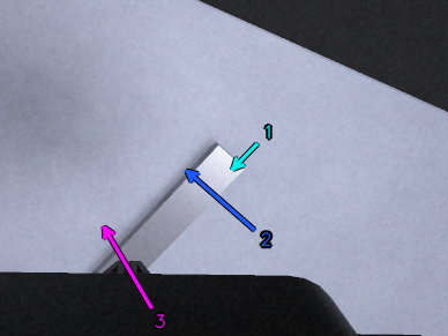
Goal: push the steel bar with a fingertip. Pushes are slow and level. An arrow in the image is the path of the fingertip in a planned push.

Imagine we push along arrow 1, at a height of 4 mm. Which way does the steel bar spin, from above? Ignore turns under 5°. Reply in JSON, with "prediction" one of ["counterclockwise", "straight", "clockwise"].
{"prediction": "straight"}
